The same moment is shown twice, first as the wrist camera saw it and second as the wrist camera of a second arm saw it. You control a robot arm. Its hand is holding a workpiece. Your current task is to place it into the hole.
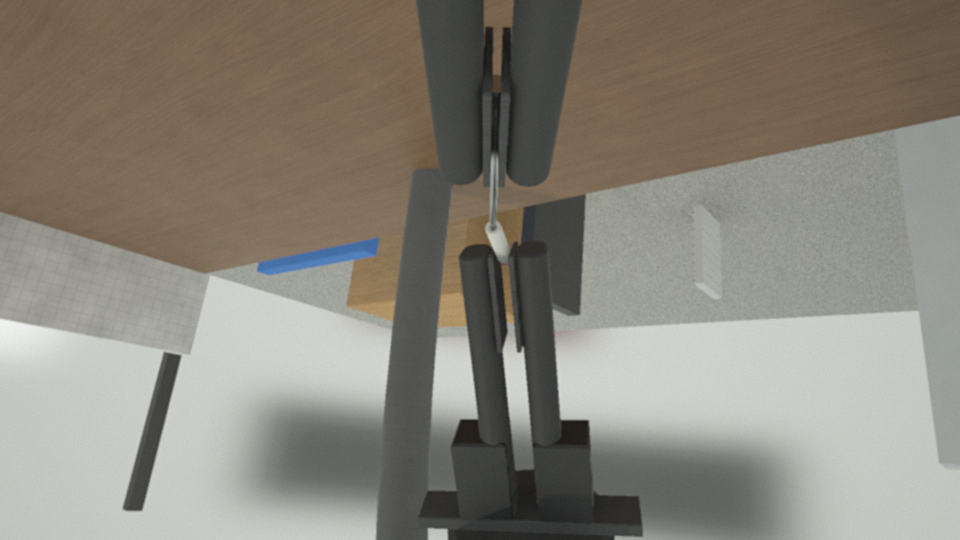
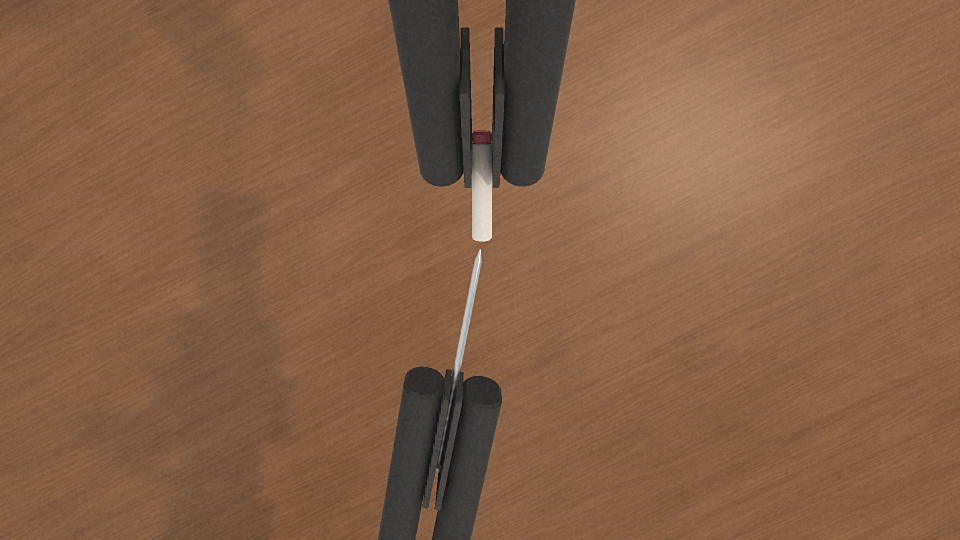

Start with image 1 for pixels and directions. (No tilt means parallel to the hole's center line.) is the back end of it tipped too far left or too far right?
right

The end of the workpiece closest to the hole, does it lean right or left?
It leans left.

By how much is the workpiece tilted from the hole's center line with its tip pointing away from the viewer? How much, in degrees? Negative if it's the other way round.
4

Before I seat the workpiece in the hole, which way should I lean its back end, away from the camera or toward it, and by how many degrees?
Away from the camera, by 4 degrees.

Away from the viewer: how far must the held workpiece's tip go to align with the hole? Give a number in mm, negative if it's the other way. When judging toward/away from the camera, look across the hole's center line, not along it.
0.8

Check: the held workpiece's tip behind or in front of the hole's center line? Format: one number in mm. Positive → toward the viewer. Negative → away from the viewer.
0.8

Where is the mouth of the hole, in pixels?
(493, 227)

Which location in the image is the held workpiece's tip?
(492, 225)

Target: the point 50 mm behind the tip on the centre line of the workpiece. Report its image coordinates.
(495, 138)

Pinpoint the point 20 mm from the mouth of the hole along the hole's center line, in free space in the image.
(481, 198)

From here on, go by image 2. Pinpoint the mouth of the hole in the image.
(482, 239)

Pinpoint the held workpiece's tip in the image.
(480, 248)

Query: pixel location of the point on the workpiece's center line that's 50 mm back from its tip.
(449, 407)

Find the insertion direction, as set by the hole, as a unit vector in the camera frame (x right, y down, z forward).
[0.00, -0.95, -0.32]

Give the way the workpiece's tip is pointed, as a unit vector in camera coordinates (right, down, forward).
[0.18, -0.93, -0.32]

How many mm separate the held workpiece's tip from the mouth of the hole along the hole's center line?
2.6 mm

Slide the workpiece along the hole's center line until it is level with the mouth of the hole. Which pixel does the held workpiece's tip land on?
(480, 239)

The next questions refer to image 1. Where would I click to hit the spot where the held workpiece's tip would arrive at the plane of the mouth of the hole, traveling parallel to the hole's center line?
(494, 229)

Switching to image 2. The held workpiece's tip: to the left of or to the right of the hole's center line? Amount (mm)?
left, 0.4 mm

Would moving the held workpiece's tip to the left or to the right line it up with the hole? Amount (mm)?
right, 0.4 mm
